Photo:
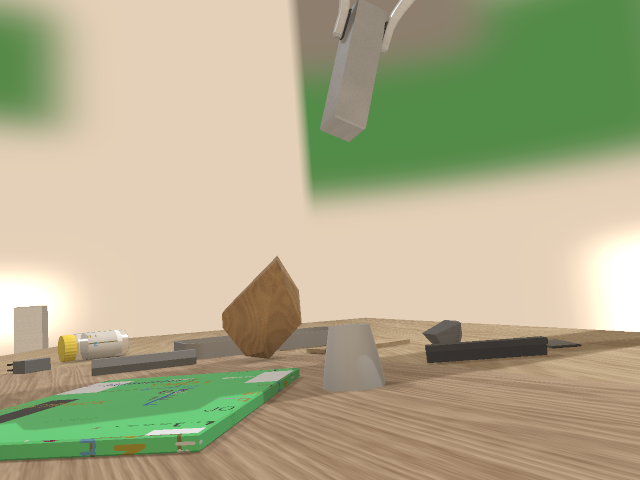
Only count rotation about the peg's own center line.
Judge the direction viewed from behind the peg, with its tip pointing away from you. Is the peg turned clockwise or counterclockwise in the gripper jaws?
counterclockwise
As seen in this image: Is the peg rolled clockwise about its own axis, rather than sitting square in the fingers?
yes
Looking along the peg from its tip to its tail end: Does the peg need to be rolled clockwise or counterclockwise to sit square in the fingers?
counterclockwise
